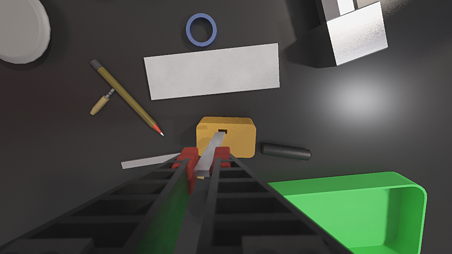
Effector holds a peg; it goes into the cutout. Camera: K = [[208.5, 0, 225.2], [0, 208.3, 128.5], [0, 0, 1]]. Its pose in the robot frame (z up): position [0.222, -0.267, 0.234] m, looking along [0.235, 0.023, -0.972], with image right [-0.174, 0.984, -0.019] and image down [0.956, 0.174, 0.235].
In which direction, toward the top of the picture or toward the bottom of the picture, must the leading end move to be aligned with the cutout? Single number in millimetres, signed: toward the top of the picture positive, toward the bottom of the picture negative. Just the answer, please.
-2.9
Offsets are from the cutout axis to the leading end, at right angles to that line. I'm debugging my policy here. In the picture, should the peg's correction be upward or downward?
Downward
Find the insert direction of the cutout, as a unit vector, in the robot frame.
[0.00, 0.00, -1.00]
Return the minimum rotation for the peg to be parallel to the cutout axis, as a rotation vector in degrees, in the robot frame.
[-5, -2, 0]
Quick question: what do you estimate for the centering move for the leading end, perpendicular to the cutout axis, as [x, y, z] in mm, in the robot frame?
[2.7, 1.8, 0.0]
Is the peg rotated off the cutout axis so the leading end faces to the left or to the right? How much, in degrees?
Right, 5°
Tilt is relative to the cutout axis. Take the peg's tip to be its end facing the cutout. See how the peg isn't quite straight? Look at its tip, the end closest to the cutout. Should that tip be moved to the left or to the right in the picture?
Left
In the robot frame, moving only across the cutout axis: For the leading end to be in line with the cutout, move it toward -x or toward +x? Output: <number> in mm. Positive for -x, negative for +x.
-2.7
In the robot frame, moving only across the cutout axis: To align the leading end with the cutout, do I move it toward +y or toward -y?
+y
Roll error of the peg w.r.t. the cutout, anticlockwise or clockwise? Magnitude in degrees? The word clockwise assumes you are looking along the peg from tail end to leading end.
Can't tell exactly from this view: somewhere between 9° clockwise and 19° anticlockwise. I'd look again from closer, or from another side.
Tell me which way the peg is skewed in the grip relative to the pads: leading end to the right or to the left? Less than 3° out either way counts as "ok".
Right
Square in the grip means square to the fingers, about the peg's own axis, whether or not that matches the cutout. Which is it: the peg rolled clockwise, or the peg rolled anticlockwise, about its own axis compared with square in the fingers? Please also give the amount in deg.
Unclear from this view: somewhere between 4° clockwise and 24° anticlockwise. A closer look or another angle would help.
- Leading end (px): (220, 133)
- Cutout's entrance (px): (222, 131)
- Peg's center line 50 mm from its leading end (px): (210, 154)
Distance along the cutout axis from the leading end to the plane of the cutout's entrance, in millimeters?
Can't tell exactly from nearly end-on: probably 13 to 34 mm. A look from the side would settle it.
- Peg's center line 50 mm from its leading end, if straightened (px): (216, 153)
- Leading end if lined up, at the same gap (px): (221, 137)
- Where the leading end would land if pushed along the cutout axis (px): (221, 128)
